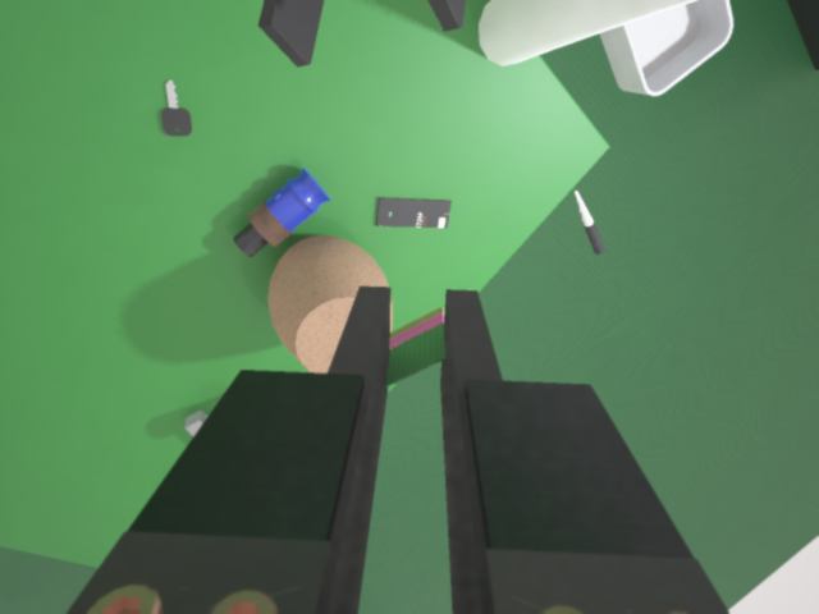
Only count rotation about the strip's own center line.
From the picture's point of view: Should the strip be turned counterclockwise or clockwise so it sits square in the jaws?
clockwise
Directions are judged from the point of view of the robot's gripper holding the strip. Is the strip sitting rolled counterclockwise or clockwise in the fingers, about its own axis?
counterclockwise
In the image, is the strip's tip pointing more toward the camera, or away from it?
away
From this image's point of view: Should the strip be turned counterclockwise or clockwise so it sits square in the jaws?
clockwise
